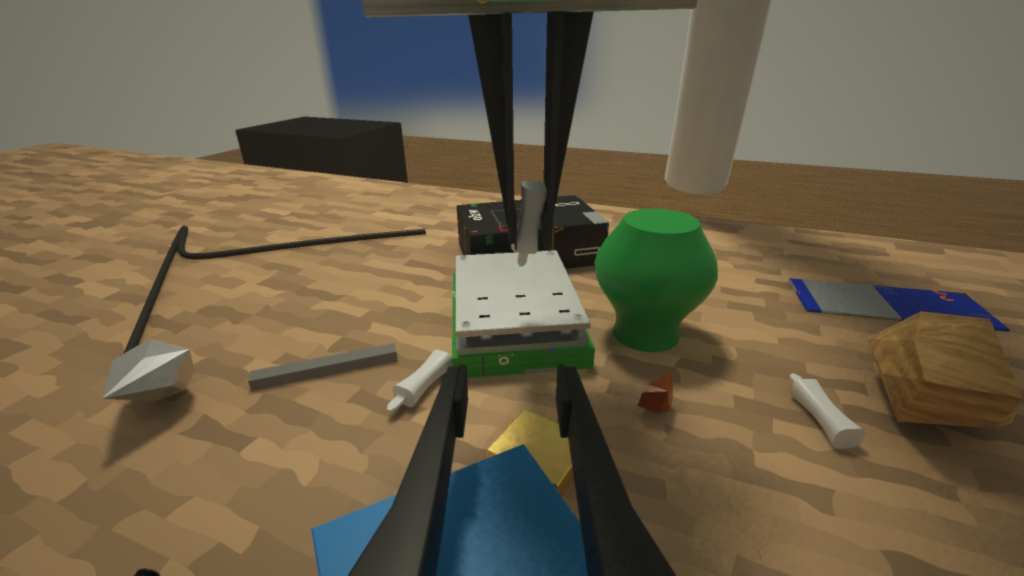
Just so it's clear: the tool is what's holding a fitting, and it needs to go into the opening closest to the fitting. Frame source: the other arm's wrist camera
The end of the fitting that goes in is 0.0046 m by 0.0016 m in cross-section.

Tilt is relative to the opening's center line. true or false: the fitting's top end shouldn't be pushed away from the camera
false

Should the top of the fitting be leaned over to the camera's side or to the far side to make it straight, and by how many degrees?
To the far side, 7 degrees.

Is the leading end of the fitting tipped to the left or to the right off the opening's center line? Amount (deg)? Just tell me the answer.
9° left

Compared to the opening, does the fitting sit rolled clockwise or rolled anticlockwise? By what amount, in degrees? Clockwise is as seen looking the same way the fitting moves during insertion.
Unclear from this view: probably between 16° clockwise and 35° anticlockwise. I'd look again from closer, or from another side.

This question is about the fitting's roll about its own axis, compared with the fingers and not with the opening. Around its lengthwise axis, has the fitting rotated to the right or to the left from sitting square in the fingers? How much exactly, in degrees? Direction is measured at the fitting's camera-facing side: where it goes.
Hard to tell from this view: somewhere between 34° left and 17° right. A closer look or another angle would help.

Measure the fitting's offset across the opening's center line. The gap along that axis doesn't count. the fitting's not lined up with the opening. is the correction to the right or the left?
to the right
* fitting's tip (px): (521, 266)
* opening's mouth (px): (524, 313)
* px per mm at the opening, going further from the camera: 1.0
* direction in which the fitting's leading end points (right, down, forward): [-0.14, 0.82, 0.56]

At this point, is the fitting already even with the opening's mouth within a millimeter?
no
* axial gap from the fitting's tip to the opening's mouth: 0.0272 m
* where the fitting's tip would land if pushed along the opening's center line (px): (521, 312)
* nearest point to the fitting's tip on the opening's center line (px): (524, 267)
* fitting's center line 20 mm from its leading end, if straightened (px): (520, 229)
